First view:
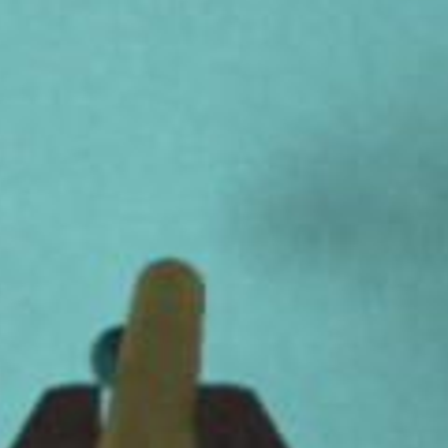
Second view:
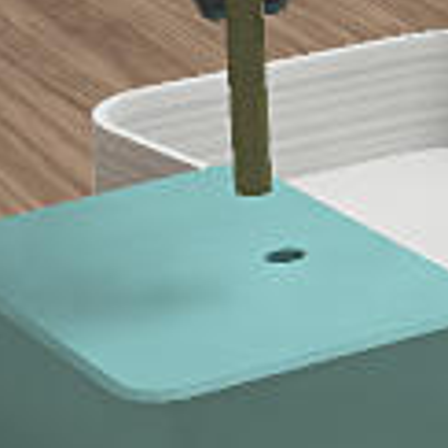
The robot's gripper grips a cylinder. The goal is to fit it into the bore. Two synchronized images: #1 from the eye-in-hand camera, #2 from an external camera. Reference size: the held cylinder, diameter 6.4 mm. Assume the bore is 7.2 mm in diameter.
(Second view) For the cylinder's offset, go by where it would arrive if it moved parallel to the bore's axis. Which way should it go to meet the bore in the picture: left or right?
Right
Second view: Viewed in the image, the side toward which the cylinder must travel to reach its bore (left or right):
Right
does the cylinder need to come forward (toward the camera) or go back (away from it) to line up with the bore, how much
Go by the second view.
back, 11.8 mm
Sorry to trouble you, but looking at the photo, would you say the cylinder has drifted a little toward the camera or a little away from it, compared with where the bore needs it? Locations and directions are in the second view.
toward
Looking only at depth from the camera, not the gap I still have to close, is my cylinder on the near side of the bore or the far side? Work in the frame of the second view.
It's on the near side.
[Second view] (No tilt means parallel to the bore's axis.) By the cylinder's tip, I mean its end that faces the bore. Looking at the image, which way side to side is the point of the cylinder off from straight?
Left
